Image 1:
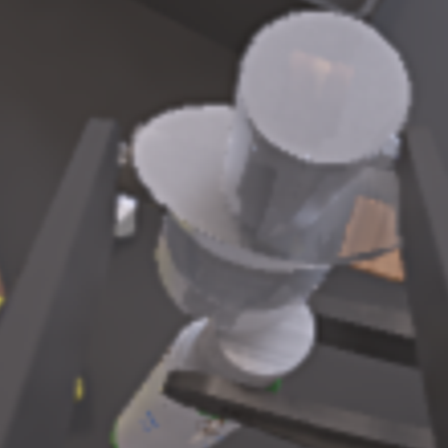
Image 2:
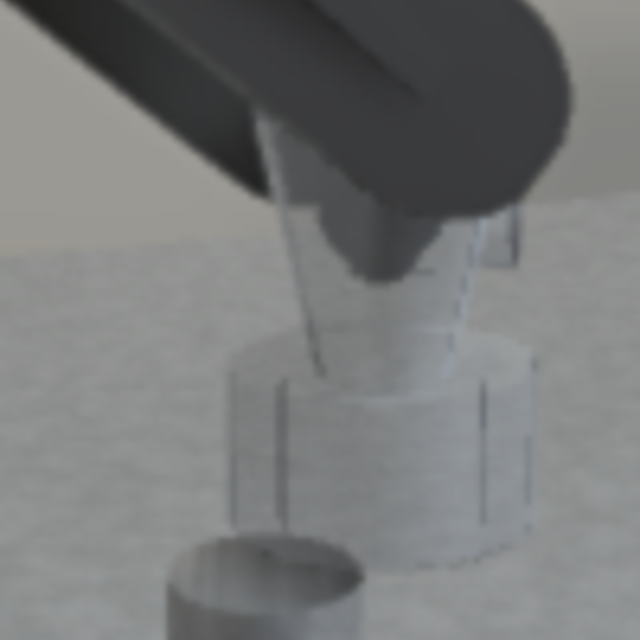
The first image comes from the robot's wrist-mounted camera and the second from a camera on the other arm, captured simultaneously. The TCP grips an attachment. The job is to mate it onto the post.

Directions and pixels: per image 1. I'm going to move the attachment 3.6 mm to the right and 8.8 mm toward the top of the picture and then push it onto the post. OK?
Not yet. That move goes the wrong way. Swing the attachment's rear end 2.5° to the right, pivoting on its leading end. Shift the attachment 3.6 mm to the right and 8.8 mm toward the bottom of the picture. Then push it straight on.
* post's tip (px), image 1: [265, 327]
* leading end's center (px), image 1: [237, 257]
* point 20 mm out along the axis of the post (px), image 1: [304, 287]
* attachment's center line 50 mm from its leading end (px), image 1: [321, 94]
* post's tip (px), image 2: [264, 572]
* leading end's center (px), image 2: [381, 517]
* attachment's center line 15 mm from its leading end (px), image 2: [382, 295]
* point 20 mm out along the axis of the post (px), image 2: [264, 263]
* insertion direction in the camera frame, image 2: [0.00, 1.00, 0.04]
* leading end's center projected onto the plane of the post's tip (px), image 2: [381, 534]
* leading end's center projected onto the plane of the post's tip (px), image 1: [236, 260]
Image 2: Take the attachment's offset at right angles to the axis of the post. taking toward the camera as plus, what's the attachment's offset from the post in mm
-6.1 mm
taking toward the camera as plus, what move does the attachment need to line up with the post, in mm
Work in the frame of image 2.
+6.1 mm
